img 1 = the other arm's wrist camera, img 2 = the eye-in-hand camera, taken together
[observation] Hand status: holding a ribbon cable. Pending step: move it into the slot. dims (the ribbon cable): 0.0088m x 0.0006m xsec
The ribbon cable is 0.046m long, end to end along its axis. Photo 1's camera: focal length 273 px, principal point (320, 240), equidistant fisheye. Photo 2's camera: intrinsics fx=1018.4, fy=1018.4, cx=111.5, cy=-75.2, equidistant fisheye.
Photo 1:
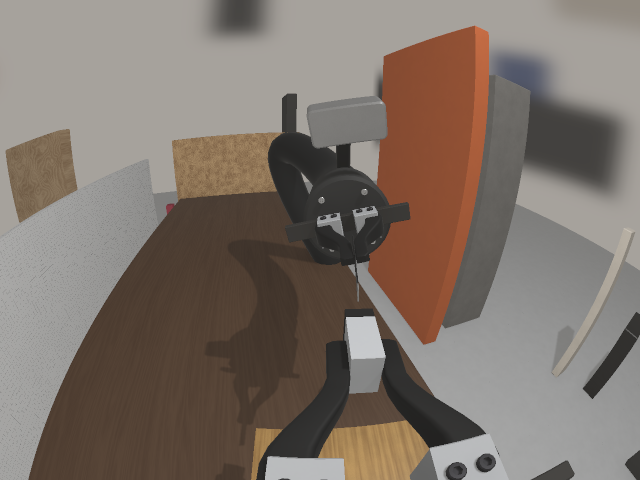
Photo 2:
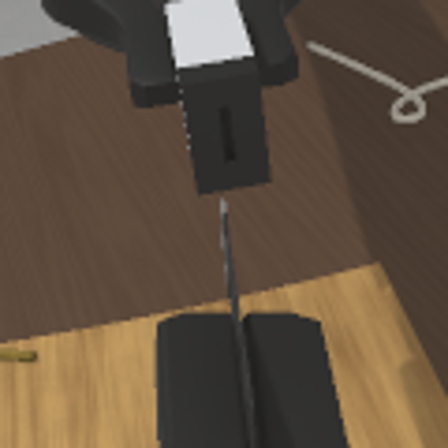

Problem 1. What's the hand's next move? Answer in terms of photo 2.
Tilt the ribbon cable's tail end 14° away from the camera, pivoting on its tip. Twist it 4° counterclockwise, as seen from its tail end. Move the ribbon cable 3 mm right and 1 mm away from the camera. Then slide it straight in.

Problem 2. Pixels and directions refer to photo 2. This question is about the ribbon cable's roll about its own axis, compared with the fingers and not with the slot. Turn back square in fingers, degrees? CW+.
+8°

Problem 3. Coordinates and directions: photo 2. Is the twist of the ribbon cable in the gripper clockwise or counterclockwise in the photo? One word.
counterclockwise

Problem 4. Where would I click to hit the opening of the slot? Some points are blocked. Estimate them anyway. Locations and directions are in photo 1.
(357, 327)

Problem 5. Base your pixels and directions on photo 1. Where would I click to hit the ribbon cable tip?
(358, 295)

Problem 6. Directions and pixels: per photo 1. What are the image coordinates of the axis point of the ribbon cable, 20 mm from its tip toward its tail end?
(355, 268)

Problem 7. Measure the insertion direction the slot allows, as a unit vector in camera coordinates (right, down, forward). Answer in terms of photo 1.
[0.00, 0.37, -0.93]

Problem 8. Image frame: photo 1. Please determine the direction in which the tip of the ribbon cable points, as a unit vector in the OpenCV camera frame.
[-0.03, 0.59, -0.81]

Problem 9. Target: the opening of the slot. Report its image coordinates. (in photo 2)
(227, 136)

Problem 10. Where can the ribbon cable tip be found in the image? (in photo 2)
(224, 231)

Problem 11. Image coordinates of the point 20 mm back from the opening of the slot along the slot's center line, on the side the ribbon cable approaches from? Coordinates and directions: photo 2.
(247, 219)

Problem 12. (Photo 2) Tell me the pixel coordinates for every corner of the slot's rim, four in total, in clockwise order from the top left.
(219, 109), (228, 107), (235, 161), (226, 163)

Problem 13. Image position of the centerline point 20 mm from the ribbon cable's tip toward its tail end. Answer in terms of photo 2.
(234, 306)

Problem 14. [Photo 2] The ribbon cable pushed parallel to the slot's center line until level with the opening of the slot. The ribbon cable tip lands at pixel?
(204, 134)

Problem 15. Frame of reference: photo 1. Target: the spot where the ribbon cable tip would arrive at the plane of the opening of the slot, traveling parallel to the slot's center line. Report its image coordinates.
(364, 325)

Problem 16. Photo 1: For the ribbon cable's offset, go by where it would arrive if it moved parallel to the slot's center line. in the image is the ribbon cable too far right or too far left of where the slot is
too far right

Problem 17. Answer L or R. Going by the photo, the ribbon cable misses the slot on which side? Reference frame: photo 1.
R
